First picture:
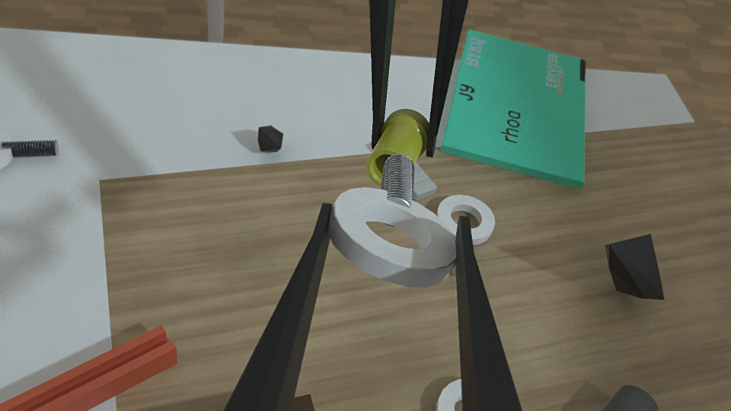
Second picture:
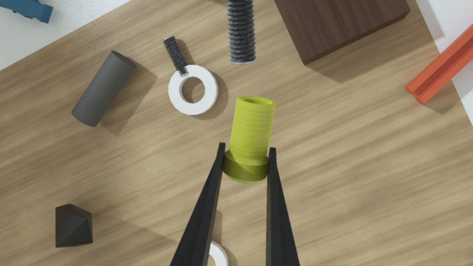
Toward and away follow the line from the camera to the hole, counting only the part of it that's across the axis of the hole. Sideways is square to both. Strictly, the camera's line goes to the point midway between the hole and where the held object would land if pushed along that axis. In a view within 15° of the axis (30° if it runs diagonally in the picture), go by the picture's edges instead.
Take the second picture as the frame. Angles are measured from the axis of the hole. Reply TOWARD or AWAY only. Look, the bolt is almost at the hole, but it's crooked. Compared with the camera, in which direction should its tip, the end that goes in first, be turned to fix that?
TOWARD
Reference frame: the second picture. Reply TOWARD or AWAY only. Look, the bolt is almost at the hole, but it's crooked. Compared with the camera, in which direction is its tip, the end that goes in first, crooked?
AWAY
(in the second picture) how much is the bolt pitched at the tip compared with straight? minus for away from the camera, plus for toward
-5°
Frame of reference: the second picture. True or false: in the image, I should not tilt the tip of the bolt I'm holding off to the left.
False
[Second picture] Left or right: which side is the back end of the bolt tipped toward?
Left
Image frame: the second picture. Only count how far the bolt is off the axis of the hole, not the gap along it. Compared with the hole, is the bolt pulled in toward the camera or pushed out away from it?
Pulled in
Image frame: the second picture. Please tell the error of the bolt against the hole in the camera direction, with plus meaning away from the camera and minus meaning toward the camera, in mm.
-11.2 mm
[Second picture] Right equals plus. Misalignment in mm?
-7.3 mm
